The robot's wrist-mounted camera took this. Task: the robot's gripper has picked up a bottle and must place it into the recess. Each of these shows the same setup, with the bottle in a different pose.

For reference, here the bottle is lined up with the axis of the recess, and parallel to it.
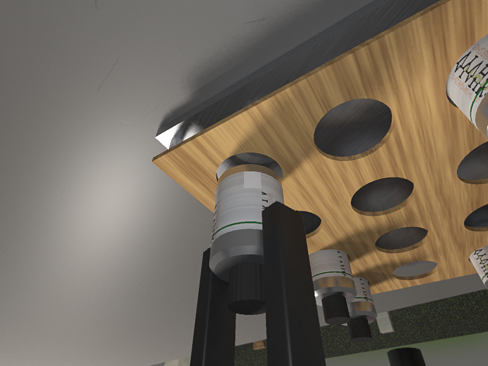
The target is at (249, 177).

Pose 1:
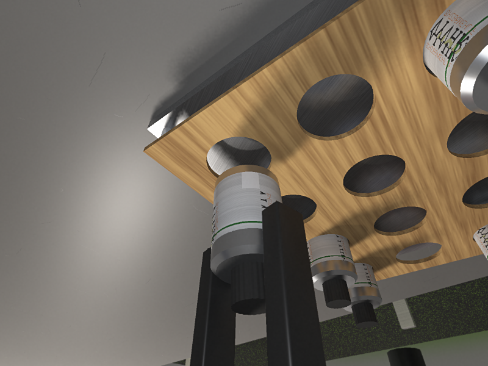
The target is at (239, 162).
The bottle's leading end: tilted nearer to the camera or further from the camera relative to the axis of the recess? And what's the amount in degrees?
0.9° further
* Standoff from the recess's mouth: 10.9 mm

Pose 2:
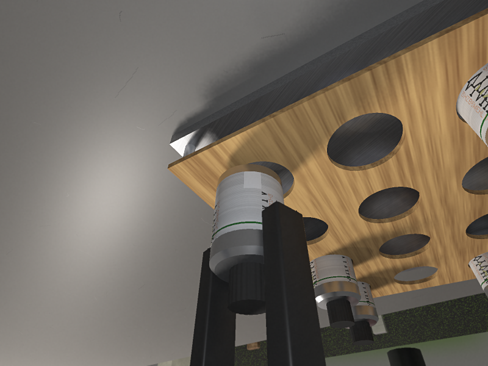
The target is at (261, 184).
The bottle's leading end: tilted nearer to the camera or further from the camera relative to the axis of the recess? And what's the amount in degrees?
0.0°
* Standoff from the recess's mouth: 3.7 mm

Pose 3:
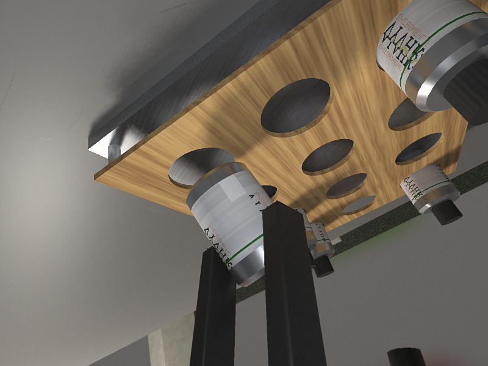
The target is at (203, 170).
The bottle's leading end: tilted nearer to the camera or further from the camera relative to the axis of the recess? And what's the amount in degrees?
12.6° nearer
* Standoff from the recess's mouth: 10.3 mm

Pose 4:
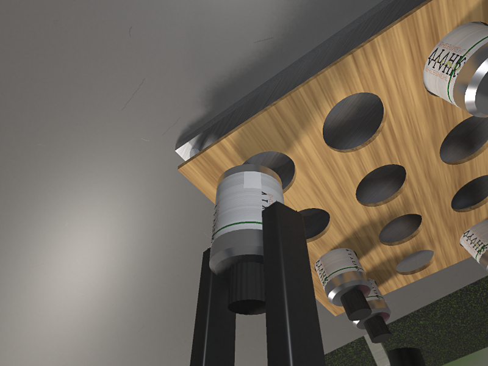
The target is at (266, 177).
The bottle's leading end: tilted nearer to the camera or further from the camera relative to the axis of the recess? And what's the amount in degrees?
7.1° nearer
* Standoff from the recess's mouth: 12.1 mm

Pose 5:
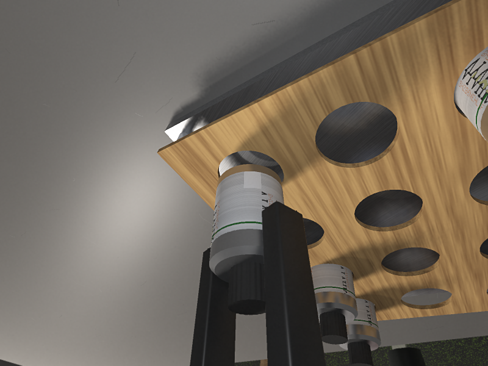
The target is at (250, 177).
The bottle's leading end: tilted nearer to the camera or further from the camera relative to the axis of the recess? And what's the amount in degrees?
2.6° nearer
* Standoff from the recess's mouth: 4.4 mm

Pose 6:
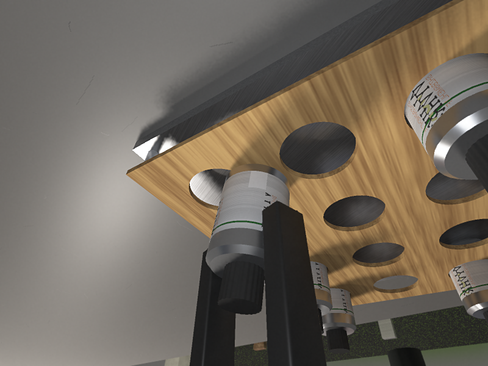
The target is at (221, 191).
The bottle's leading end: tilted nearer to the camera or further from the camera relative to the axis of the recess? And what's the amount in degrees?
0.5° nearer
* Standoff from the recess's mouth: 1.3 mm

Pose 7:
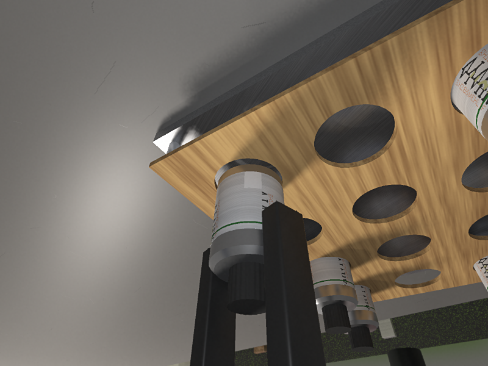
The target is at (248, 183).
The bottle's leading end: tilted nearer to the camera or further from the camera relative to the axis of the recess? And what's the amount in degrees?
0.0°
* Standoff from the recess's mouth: 0.2 mm
